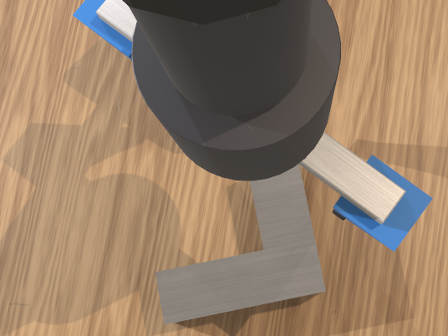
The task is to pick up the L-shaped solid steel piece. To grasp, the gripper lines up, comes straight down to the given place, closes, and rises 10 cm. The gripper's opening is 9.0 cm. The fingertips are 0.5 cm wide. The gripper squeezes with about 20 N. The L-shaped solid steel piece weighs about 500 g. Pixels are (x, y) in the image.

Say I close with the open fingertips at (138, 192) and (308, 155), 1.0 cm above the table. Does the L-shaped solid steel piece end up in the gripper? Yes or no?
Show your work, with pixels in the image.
Way in: clear.
The fingers overlap it by 1.1 cm from their tips.
They only catch its edge, so the first finger pushes it aside.
Answer: No
